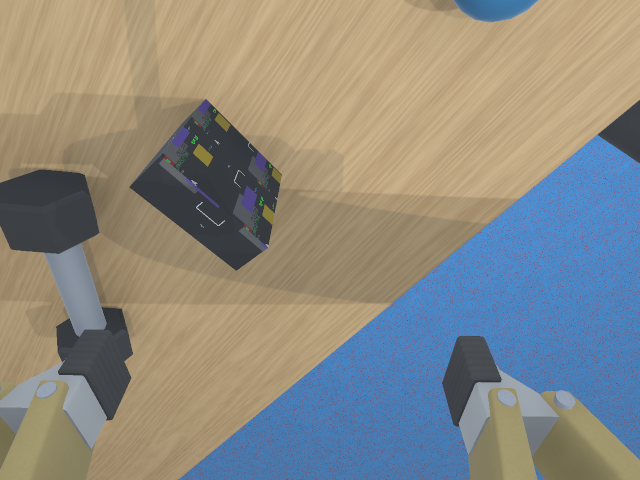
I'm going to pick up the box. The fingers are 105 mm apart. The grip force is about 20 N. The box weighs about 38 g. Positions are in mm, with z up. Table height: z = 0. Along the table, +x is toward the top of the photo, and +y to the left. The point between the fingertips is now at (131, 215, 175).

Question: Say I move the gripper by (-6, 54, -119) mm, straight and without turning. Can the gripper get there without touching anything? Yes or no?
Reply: Yes

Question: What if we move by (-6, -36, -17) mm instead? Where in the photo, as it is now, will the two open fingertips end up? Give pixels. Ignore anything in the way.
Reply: (244, 329) and (531, 334)

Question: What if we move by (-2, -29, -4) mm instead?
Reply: (216, 348) and (531, 354)
